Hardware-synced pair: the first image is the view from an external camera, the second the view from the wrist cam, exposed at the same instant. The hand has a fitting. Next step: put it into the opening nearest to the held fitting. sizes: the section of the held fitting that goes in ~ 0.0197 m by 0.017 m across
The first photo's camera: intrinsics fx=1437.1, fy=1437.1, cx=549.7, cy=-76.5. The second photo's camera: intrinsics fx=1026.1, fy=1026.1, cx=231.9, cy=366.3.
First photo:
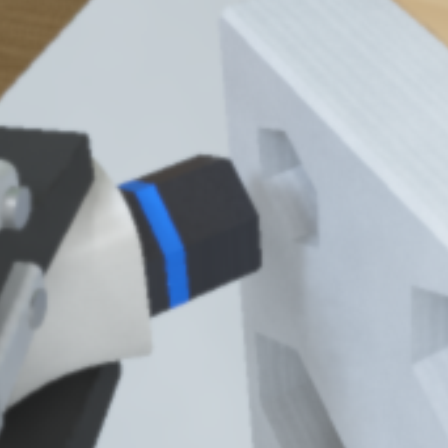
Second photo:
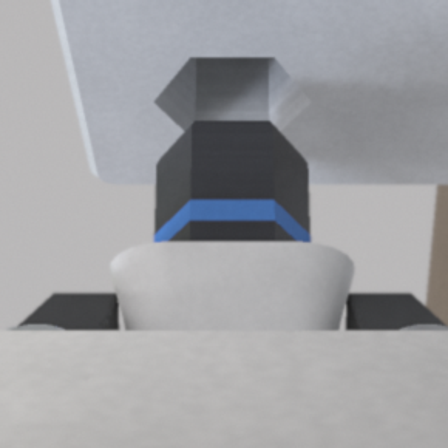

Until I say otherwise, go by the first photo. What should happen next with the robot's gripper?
It's lined up and straight, so guide it straight in.
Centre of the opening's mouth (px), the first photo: [288, 187]
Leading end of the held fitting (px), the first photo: [234, 208]
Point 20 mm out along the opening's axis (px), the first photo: [161, 239]
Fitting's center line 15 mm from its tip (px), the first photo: [136, 249]
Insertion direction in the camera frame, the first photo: [0.79, -0.27, 0.54]
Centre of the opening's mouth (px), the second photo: [232, 102]
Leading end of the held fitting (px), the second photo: [232, 157]
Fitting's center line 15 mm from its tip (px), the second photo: [232, 260]
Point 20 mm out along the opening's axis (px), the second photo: [232, 234]
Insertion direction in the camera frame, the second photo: [0.00, -0.93, 0.37]
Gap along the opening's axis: 9 mm
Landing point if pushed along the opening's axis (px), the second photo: [232, 102]
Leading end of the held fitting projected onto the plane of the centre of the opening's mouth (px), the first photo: [288, 187]
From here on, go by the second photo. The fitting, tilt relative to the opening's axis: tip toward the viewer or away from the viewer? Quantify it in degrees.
0°
